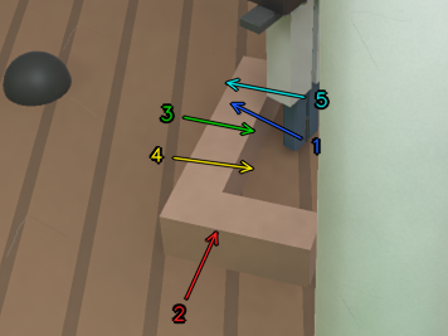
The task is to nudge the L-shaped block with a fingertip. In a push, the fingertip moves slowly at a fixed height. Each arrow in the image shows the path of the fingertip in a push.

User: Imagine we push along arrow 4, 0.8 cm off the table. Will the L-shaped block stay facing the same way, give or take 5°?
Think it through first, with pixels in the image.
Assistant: The push goes from (173, 157) to (251, 168).
In the image, it goes mostly right.
The center of mass is at (237, 175). Projected to the push's height, it's at (237, 185).
The push's line passes above the center of mass.
Pushing right, above the center of mass, turns it clockwise.
Answer: No.
